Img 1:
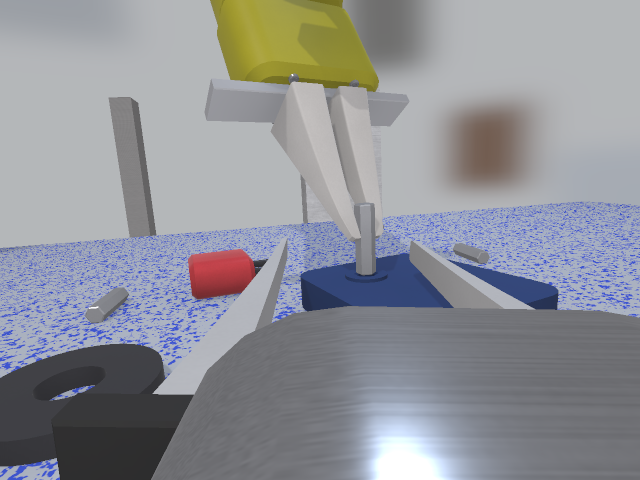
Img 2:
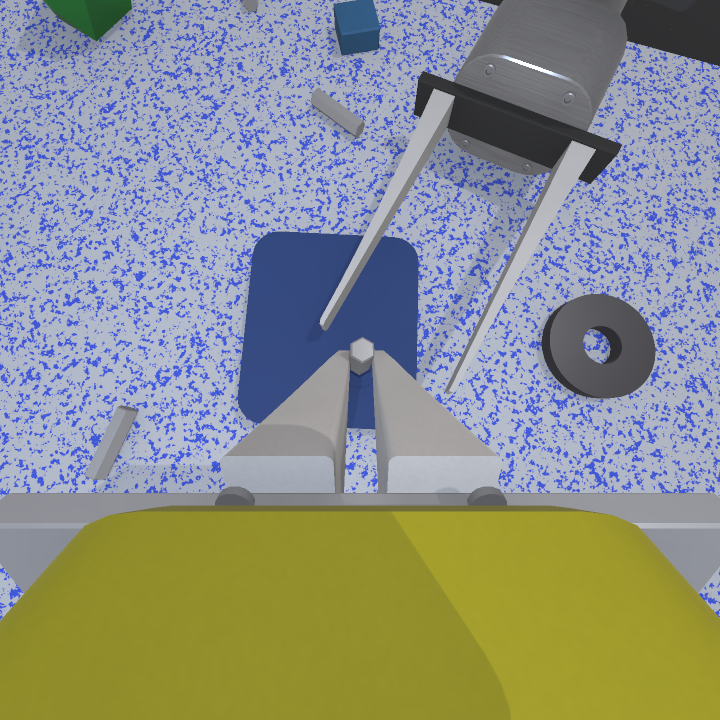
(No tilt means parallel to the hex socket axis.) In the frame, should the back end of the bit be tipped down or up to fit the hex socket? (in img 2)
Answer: down
